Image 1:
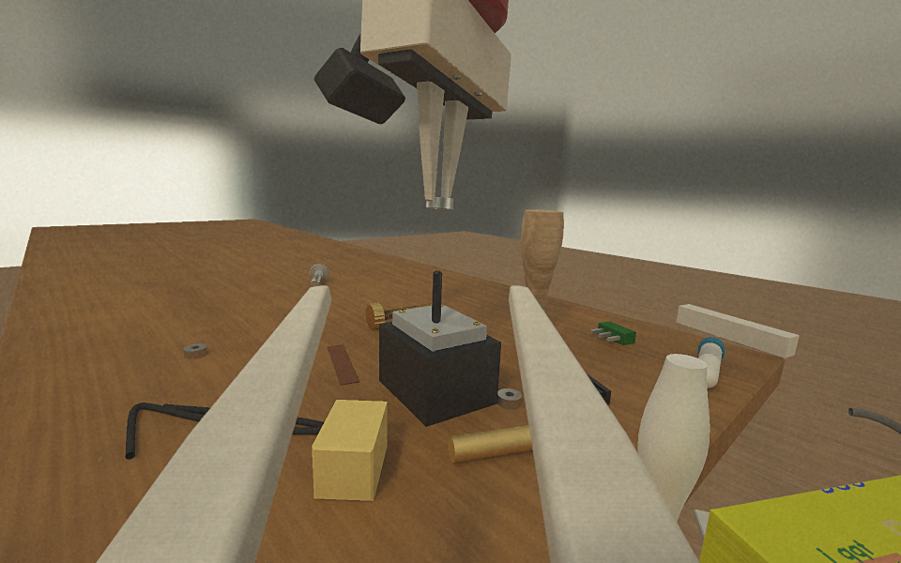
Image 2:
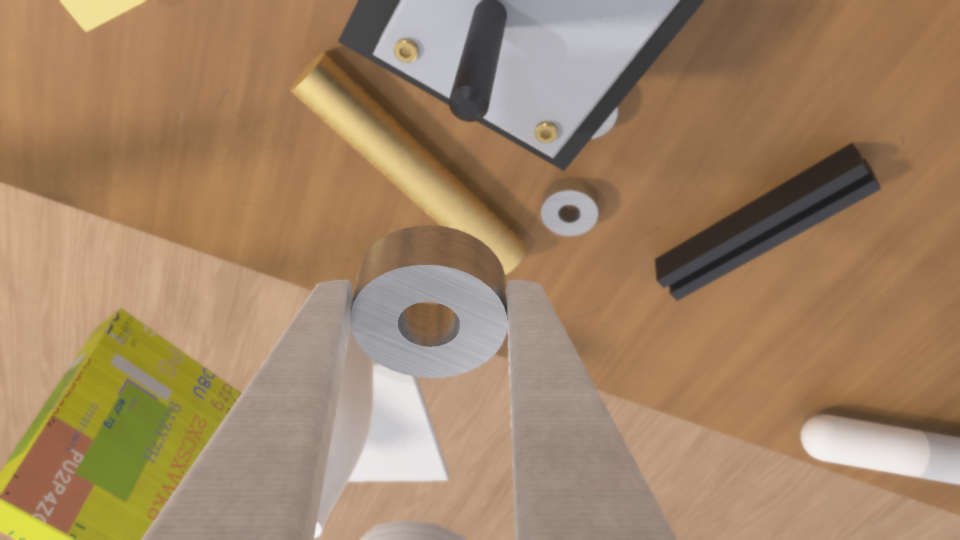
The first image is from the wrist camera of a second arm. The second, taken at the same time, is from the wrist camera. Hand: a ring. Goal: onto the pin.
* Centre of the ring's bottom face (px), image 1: (439, 208)
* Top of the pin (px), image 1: (437, 271)
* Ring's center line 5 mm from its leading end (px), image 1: (439, 201)
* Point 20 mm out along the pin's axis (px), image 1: (438, 242)
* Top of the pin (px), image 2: (467, 109)
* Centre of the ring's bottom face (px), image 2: (431, 282)
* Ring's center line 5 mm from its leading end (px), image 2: (430, 310)
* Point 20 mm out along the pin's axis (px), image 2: (450, 178)
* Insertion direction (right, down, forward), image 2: [0.11, -0.65, 0.75]
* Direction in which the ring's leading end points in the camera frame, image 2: [0.00, -0.65, 0.76]
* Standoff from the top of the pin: 43 mm
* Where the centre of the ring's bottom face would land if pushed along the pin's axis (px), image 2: (473, 106)
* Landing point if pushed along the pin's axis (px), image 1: (437, 270)
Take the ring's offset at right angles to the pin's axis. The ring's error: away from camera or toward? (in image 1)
Away from the camera.
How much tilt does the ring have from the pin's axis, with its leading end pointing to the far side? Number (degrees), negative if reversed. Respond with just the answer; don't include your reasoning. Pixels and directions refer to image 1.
-6
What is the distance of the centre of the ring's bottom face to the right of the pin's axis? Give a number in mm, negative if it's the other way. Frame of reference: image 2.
+1
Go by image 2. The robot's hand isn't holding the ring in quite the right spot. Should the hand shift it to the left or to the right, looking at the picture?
It should shift it to the left.
